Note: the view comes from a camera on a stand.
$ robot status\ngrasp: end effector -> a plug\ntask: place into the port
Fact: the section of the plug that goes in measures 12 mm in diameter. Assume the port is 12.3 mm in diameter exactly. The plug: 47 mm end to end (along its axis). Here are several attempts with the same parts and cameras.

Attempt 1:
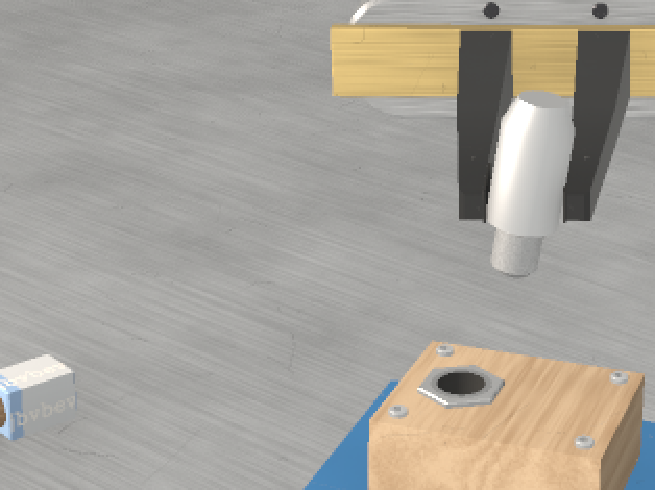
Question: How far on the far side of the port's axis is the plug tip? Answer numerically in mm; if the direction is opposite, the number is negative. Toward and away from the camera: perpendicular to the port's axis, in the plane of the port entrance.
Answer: 6.3
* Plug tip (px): (513, 270)
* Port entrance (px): (461, 383)
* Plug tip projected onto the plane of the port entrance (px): (510, 372)
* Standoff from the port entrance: 28.4 mm

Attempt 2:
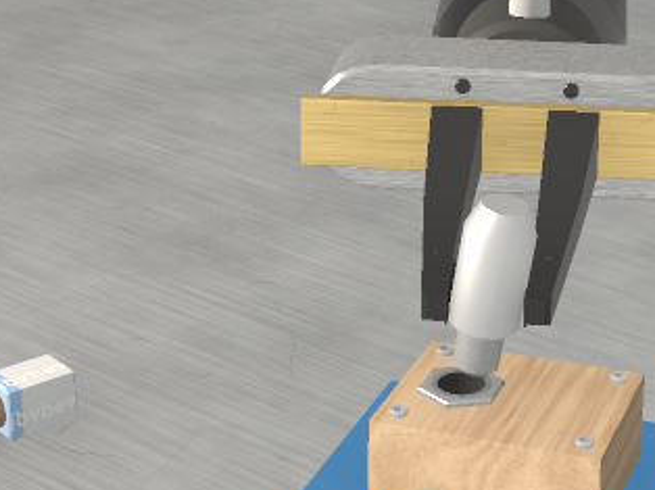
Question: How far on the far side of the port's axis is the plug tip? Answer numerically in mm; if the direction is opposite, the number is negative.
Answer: 3.6
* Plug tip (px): (474, 368)
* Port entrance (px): (461, 383)
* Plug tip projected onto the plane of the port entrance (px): (474, 376)
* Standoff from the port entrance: 2.5 mm

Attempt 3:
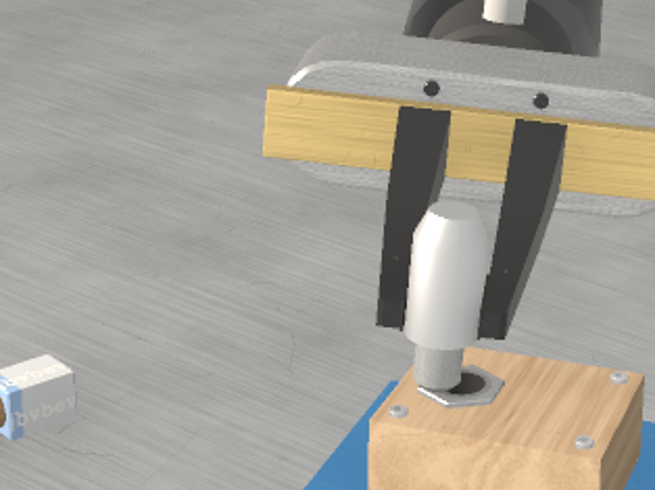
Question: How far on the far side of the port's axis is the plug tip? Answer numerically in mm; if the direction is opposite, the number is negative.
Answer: -5.1
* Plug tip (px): (436, 384)
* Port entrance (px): (461, 383)
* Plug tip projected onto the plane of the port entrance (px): (436, 392)
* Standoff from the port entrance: 2.4 mm
